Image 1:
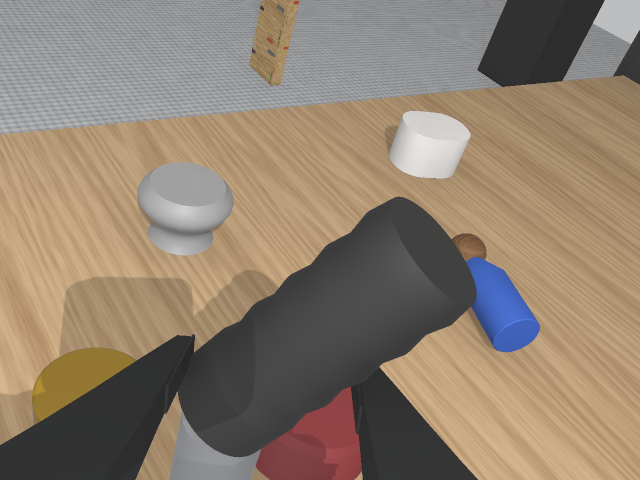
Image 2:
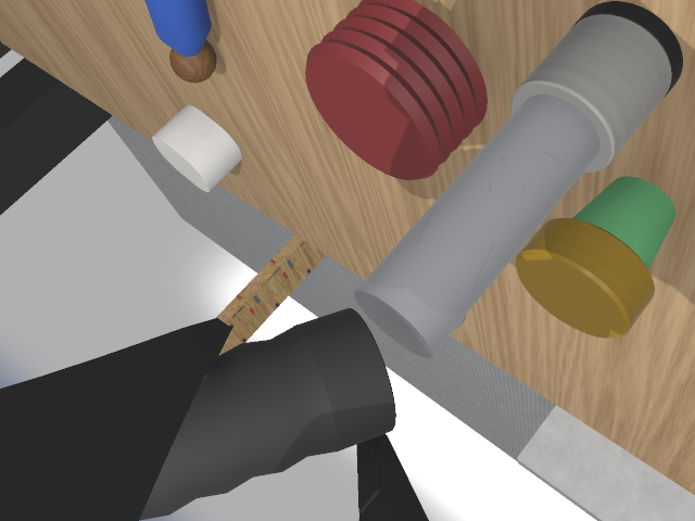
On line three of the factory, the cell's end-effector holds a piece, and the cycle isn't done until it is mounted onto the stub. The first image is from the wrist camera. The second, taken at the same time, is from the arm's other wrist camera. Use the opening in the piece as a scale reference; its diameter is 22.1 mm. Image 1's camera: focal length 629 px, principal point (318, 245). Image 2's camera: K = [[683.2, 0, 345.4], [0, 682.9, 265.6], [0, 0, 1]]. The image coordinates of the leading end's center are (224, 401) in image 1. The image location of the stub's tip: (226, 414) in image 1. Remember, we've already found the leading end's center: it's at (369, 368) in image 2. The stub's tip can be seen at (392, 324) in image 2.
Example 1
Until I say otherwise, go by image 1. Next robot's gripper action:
Swing the piece's tail end 29° left and 3° to the near side, pivoting on its leading end. Shift the piece 1 mm right and 5 mm to the far side. Then slide it straight on.
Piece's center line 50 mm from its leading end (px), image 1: (385, 284)
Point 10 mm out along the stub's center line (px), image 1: (233, 389)
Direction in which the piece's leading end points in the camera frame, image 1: [-0.69, 0.57, 0.45]
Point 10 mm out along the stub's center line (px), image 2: (362, 358)
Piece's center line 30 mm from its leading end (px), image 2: (228, 418)
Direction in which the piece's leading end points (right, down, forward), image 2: [0.93, -0.29, 0.25]
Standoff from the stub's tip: 12 mm
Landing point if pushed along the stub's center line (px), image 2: (404, 327)
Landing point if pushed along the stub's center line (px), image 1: (217, 430)
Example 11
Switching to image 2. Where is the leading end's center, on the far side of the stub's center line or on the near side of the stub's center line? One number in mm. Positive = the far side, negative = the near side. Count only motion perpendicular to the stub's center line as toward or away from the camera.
-4
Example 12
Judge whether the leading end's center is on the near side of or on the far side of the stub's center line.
Near side
